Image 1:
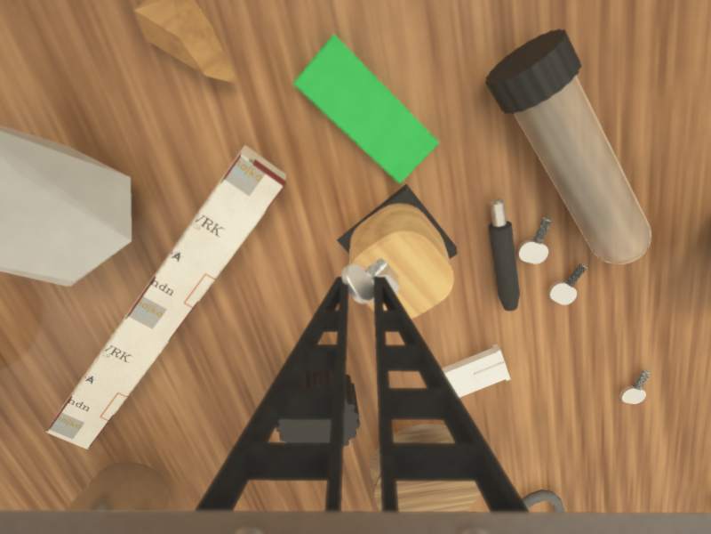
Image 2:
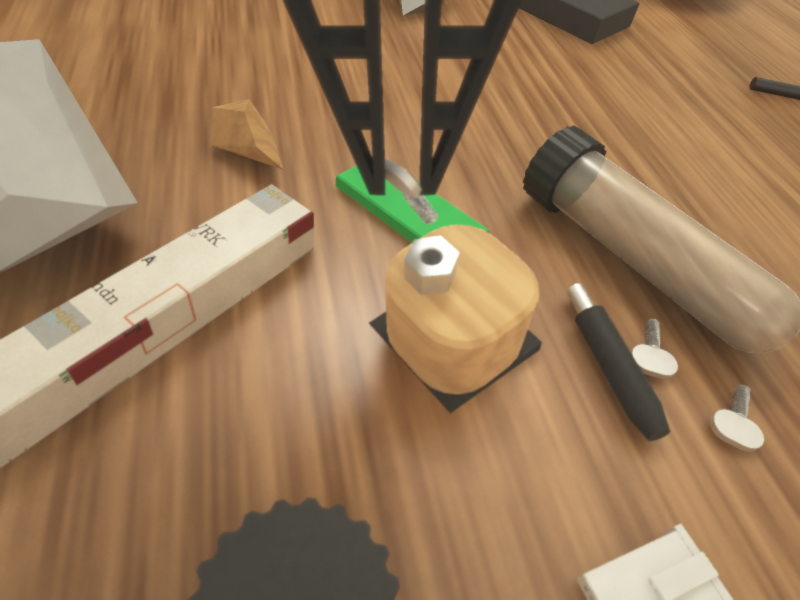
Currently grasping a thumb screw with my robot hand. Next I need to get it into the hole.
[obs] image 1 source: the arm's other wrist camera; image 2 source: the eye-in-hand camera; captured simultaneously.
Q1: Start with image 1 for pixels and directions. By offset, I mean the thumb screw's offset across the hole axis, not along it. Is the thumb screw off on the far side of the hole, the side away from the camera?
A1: No

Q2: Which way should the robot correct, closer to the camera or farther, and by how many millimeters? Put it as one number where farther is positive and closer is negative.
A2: +10.9 mm

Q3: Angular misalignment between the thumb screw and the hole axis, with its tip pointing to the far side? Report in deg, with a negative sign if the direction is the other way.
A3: 5

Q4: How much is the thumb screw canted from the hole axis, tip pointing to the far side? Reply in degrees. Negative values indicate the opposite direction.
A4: 5

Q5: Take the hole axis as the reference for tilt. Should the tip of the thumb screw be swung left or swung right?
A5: It should be swung left.

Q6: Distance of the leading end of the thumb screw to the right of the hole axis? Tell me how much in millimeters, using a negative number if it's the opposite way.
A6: 1.1

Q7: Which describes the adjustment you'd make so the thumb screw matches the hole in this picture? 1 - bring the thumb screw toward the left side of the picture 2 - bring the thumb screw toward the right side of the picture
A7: 1
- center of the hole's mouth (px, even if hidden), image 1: (381, 289)
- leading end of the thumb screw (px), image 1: (382, 263)
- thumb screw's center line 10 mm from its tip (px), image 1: (367, 276)
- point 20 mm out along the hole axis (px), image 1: (383, 324)
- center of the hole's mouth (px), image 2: (431, 255)
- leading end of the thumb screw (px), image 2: (431, 218)
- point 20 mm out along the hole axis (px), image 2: (435, 194)
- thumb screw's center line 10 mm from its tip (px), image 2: (410, 192)
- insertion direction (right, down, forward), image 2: [0.00, 0.57, 0.82]
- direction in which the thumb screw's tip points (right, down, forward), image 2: [0.52, 0.51, 0.69]
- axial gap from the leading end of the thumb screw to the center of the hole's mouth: 1.1 mm
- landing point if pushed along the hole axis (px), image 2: (430, 221)
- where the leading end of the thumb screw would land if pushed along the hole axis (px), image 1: (382, 262)

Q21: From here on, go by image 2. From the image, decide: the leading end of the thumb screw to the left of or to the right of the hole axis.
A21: left

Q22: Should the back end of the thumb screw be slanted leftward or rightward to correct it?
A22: It should be slanted rightward.

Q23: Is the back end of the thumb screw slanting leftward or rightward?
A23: It slants leftward.
